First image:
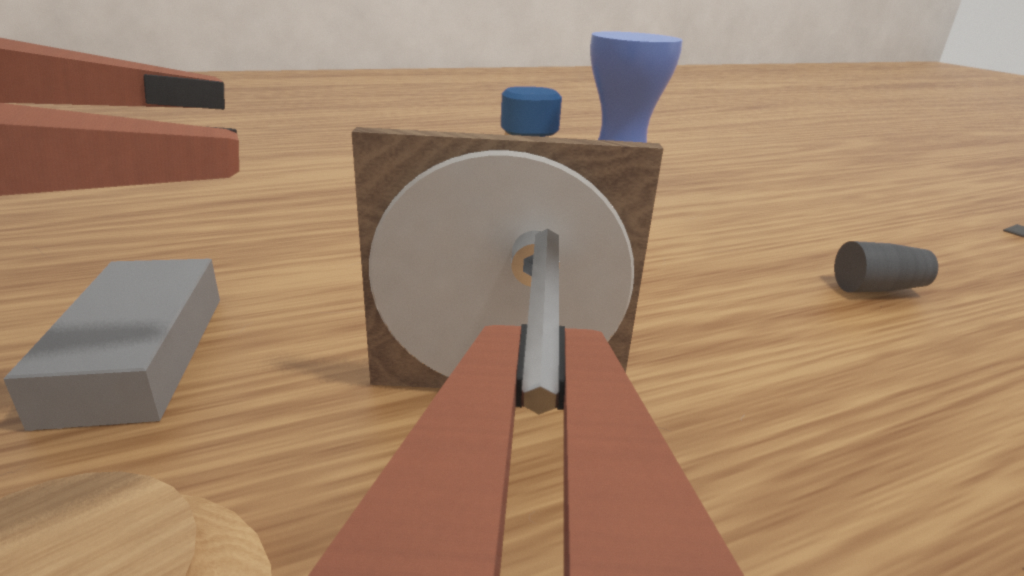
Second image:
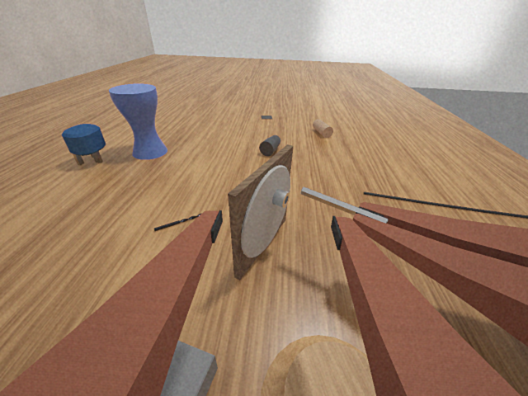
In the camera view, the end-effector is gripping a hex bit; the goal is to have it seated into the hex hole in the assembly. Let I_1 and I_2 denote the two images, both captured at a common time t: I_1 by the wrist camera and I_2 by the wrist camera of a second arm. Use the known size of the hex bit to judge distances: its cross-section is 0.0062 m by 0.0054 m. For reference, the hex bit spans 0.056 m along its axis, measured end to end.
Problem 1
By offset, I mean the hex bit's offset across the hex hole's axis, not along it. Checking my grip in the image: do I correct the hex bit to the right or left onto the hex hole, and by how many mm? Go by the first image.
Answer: Left, 3.1 mm

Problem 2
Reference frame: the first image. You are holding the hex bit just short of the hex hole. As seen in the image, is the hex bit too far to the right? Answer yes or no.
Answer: Yes

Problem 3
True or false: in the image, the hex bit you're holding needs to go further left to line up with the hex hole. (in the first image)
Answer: True

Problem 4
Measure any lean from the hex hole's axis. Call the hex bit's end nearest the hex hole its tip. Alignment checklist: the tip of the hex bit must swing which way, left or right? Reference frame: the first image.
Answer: left

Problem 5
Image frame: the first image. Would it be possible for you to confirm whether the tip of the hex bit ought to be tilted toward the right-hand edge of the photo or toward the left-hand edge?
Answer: It ought to be tilted toward the left-hand edge.

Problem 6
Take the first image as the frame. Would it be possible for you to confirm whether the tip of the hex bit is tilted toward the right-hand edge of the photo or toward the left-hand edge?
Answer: It is tilted toward the right-hand edge.

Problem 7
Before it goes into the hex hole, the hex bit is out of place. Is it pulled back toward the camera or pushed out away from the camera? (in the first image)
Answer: Pulled back

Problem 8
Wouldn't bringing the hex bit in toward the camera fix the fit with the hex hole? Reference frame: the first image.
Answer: No

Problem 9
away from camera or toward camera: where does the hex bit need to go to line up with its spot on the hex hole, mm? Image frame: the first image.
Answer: away from camera, 11.4 mm
